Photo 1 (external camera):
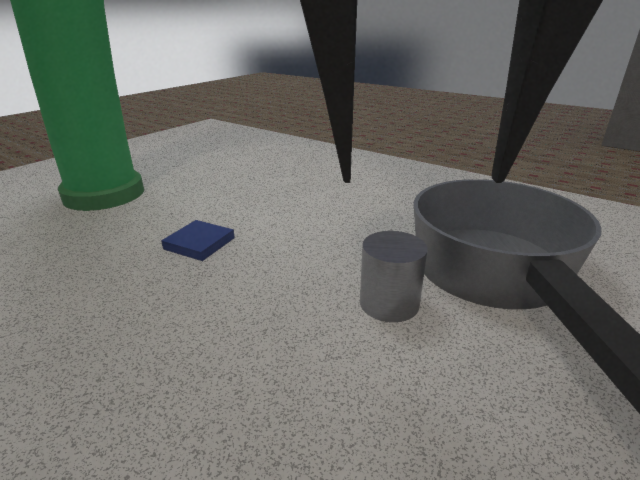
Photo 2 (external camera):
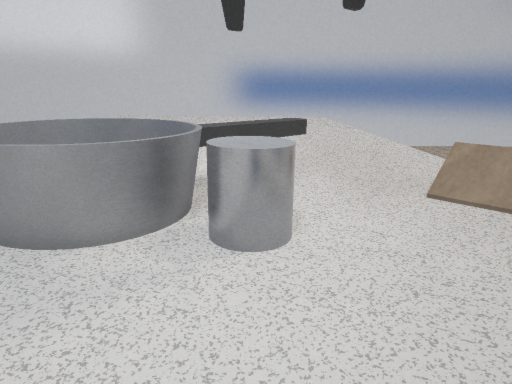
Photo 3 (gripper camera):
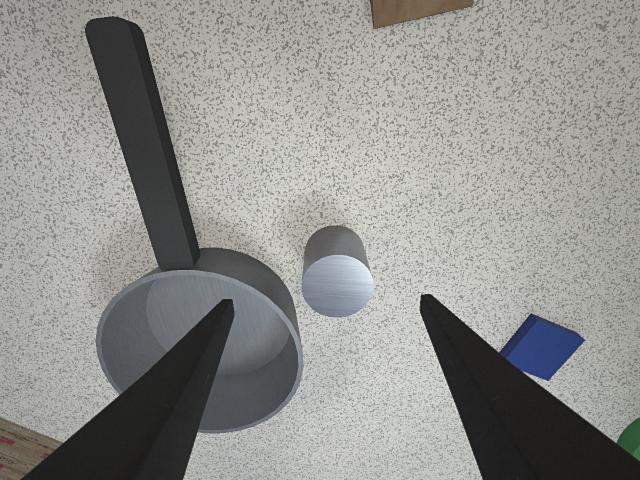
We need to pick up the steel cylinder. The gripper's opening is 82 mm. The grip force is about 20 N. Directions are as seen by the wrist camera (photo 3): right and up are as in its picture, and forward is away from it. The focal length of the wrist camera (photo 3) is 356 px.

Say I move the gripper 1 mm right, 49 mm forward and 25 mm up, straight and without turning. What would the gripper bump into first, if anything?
Nothing

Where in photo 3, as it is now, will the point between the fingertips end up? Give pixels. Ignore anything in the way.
(326, 246)
